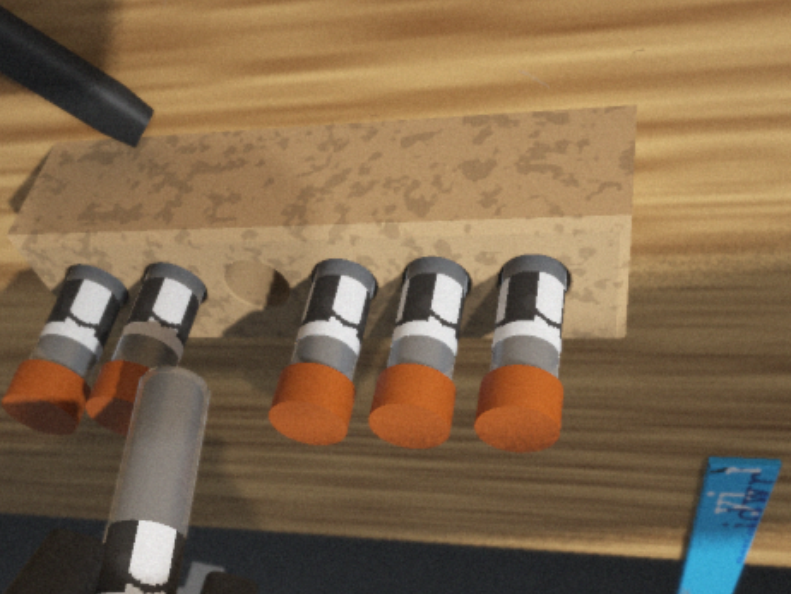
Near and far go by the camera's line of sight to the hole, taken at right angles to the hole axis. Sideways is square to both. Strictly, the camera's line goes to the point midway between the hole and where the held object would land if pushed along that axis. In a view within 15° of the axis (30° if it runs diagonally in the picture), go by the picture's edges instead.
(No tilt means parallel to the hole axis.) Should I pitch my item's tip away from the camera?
No.
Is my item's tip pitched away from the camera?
Yes.
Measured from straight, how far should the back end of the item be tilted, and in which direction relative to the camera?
3°, away from the camera
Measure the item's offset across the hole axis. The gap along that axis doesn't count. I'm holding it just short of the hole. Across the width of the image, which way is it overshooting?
To the left.
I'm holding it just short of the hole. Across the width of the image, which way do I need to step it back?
To the right.
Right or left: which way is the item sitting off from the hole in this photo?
left
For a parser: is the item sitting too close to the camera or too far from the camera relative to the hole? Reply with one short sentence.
It is too close to the camera.
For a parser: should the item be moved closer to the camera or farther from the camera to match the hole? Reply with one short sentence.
It should be moved farther from the camera.
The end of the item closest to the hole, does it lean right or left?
It leans left.
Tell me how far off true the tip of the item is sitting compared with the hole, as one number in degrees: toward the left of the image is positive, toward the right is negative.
7°
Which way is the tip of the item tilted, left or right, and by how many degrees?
Left, 7 degrees
